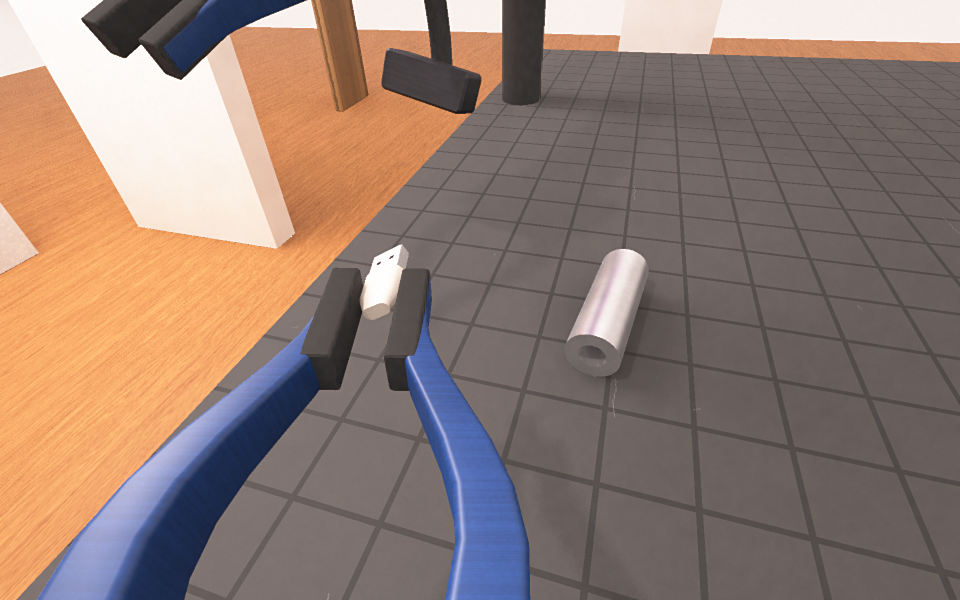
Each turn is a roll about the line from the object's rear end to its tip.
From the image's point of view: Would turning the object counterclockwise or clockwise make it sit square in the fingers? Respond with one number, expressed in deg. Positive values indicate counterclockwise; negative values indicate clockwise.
-30

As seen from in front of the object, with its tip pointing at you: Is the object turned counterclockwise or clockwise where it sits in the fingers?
clockwise

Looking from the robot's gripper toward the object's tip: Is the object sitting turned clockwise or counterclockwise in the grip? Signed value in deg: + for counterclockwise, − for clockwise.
+30

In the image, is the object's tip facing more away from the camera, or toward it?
away
